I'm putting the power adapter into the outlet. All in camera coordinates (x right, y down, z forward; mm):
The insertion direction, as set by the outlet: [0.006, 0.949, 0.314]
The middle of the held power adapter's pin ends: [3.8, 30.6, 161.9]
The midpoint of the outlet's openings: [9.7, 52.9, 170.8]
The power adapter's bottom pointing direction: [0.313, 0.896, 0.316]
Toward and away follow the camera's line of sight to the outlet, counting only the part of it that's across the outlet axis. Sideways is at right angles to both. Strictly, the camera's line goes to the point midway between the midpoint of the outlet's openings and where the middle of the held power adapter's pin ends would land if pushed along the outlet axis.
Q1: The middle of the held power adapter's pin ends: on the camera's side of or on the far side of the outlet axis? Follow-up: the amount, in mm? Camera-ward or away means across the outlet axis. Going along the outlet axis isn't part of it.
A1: camera's side, 1.7 mm
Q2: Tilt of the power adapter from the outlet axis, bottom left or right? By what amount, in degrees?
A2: right, 18°
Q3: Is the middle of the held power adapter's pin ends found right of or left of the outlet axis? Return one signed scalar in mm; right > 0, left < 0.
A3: -5.6
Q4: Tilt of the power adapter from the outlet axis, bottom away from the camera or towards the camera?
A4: away
